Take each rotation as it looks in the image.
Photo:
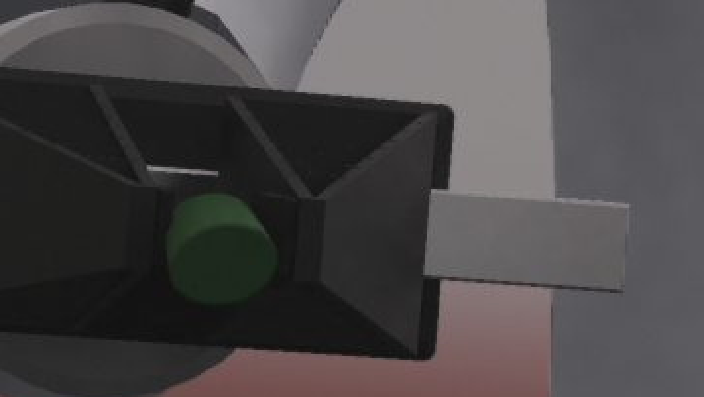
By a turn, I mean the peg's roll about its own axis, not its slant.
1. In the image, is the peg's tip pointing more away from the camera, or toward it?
toward
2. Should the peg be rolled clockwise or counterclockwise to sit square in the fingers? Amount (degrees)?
17° clockwise
